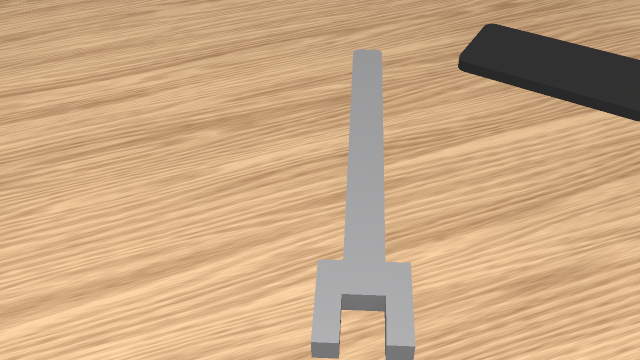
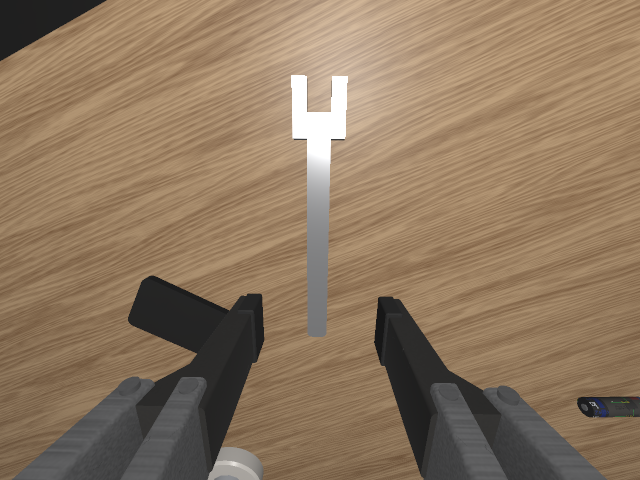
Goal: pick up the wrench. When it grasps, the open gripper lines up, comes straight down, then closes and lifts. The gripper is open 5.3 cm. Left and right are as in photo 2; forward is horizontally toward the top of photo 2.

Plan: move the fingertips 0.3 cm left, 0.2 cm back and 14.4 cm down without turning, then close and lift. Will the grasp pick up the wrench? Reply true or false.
true

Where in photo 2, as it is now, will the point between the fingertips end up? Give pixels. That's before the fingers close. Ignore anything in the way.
[318, 239]

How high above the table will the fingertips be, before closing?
0.8 cm
